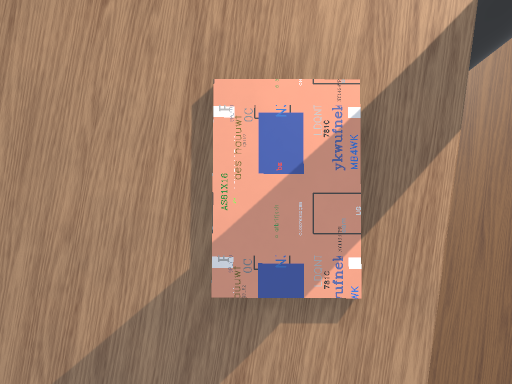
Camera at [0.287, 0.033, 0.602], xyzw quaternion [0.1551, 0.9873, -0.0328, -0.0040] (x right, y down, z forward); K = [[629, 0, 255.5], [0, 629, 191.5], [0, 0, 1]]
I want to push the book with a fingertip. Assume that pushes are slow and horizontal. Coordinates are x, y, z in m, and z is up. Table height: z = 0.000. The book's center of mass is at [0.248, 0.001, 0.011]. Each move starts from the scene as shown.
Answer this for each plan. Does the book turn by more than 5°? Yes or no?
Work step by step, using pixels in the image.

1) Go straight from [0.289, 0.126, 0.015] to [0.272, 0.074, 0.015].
Center of mass: [286, 188]
Path: [286, 330] to [286, 270]
The line of the push goes through the center of mass.
That leaves almost no lever to turn it.
Answer: No

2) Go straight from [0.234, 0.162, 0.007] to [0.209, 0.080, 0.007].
Center of mass: [286, 188]
Path: [353, 347] to [351, 255]
Looking along the push, its line passes 0.061 m right of the center of mass.
Pushing on the right turns it counterclockwise.
Answer: Yes

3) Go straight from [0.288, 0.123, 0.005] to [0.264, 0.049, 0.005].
Center of mass: [286, 188]
Path: [285, 325] to [285, 241]
The line of the push goes through the center of mass.
That leaves almost no lever to turn it.
Answer: No

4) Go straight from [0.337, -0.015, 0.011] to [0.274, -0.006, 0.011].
Center of mass: [286, 188]
Path: [191, 200] to [258, 189]
Looking along the push, its line passes 0.003 m left of the center of mass.
That leaves almost no lever to turn it.
Answer: No

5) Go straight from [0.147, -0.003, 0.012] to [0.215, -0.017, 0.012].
Center of mass: [286, 188]
Path: [386, 151] to [314, 158]
Looking along the push, its line passes 0.025 m right of the center of mass.
Pushing on the right turns it counterclockwise.
Answer: Yes

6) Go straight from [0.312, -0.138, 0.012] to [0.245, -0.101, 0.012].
Center of mass: [286, 188]
Path: [177, 69] to [256, 85]
Looking along the push, its line passes 0.090 m left of the center of mass.
Pushing on the left turns it clockwise.
Answer: Yes
